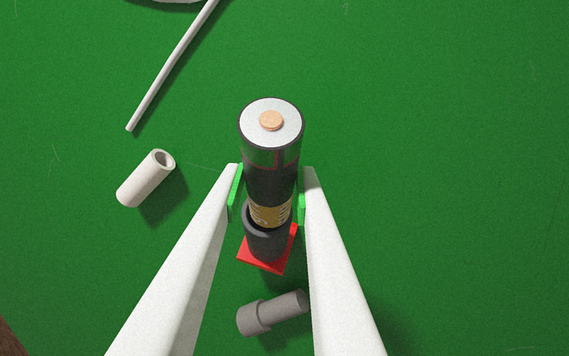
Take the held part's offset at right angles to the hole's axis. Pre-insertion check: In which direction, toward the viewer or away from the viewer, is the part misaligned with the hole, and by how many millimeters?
Toward the viewer, 1.4 mm
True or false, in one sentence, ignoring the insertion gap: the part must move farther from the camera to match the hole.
True, it must move farther from the camera.
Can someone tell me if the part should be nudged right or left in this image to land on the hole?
It should be nudged left.
